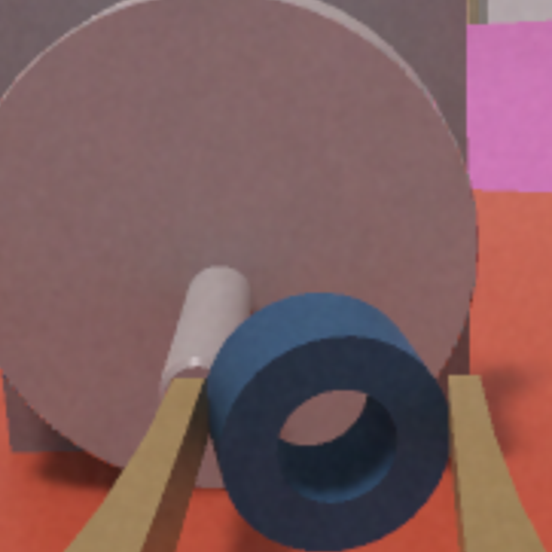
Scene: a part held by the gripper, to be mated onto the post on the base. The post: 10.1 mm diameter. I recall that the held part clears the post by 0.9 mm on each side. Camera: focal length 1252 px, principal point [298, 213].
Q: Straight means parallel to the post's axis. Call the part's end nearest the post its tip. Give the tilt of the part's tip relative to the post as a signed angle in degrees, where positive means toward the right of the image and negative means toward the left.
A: -12°
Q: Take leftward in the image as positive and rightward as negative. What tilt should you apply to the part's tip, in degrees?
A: -12°
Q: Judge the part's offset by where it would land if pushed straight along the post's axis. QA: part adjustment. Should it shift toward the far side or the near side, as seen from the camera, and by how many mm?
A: Far side, 12.5 mm
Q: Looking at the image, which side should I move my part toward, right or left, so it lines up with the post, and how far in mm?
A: Left, 12.9 mm
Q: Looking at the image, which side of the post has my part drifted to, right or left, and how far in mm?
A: Right, 12.9 mm
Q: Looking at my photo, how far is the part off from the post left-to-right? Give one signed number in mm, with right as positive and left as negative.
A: +12.9 mm
